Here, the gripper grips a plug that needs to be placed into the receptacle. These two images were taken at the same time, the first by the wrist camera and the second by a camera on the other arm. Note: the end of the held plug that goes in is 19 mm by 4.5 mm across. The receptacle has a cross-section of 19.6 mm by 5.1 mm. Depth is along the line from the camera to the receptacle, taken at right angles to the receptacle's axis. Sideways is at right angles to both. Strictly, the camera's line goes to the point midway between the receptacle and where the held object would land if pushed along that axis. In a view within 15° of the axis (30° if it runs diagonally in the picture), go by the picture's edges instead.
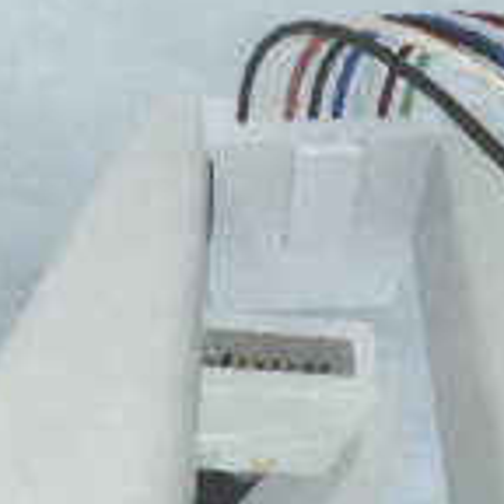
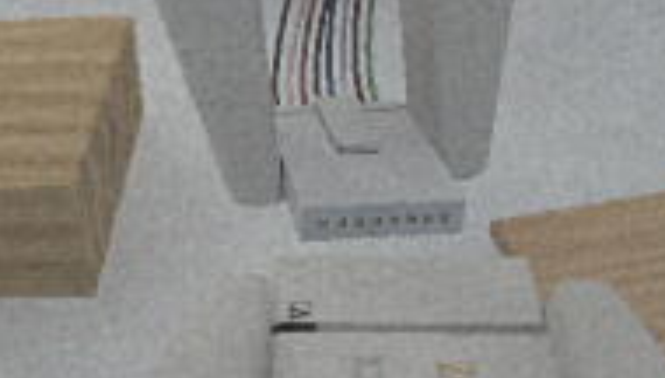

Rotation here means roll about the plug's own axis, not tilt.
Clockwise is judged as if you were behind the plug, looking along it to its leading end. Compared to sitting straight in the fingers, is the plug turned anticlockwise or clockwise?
Anticlockwise

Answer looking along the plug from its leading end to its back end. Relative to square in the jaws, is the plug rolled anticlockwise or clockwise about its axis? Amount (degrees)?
Clockwise, 5.4 degrees
